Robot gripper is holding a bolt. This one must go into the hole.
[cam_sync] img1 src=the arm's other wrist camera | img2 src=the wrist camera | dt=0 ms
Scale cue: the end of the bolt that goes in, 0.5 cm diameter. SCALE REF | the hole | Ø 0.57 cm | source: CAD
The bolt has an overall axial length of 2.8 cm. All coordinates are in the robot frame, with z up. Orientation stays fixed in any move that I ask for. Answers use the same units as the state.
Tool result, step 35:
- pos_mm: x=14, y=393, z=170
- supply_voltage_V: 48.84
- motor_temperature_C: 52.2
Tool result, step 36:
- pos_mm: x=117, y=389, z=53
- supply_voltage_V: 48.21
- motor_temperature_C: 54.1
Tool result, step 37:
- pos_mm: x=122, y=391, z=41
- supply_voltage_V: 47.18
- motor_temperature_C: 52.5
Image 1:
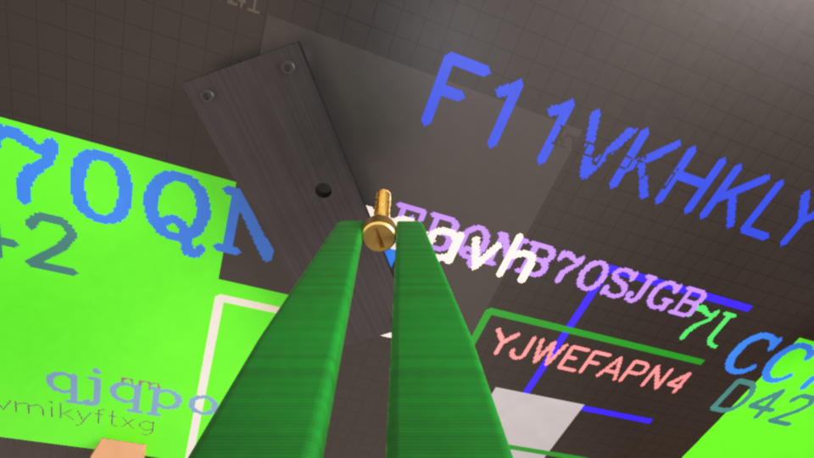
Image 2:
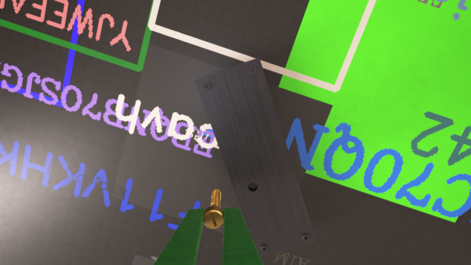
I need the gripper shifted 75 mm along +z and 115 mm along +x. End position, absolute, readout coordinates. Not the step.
x=237, y=391, z=116
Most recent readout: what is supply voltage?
47.18 V
